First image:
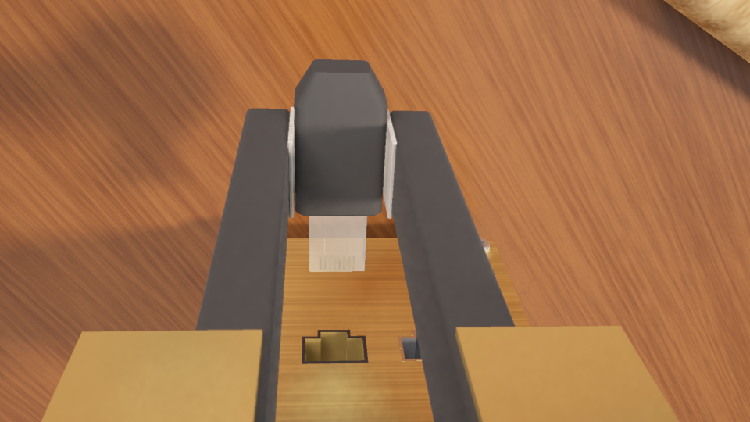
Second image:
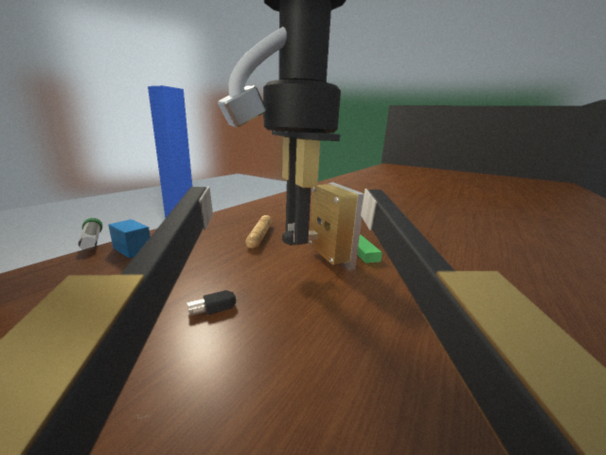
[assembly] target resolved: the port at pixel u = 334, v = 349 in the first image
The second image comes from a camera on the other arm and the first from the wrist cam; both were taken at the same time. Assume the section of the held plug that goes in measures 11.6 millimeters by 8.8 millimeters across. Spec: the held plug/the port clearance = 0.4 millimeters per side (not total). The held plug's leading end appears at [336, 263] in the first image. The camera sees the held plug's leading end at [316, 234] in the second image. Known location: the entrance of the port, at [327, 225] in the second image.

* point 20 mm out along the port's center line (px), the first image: [336, 270]
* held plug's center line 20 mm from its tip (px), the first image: [338, 180]
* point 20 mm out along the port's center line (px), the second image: [313, 227]
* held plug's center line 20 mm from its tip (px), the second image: [301, 236]
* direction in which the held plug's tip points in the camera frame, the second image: [0.91, -0.11, 0.41]
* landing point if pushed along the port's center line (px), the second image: [326, 233]
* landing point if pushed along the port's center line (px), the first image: [335, 318]
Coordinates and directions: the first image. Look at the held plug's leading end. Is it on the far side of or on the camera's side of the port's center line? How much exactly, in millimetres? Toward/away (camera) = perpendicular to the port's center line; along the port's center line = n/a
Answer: 11 mm to the far side
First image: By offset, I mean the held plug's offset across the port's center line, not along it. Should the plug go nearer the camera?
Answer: Yes
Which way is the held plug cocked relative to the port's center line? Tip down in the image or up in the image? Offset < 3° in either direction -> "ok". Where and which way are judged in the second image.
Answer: ok
